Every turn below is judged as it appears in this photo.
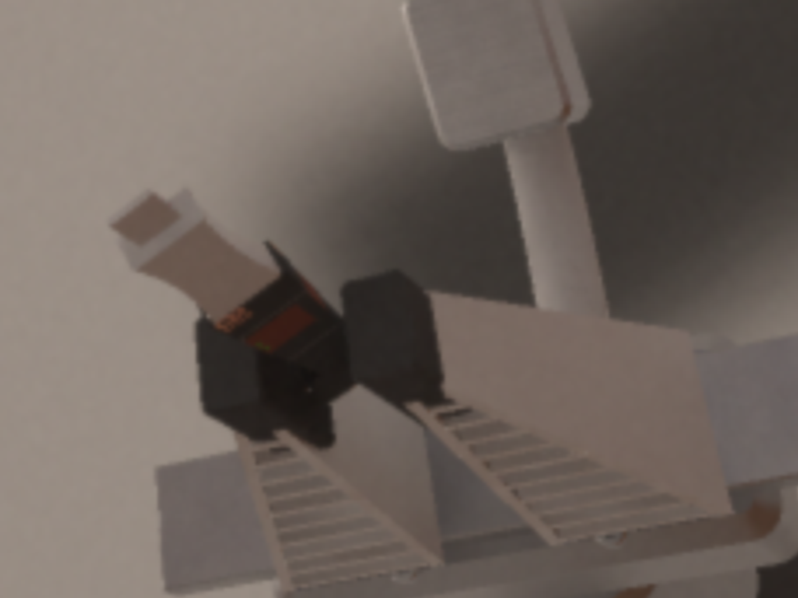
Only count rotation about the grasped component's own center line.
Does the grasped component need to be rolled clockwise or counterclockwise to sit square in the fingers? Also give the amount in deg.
23.1° clockwise
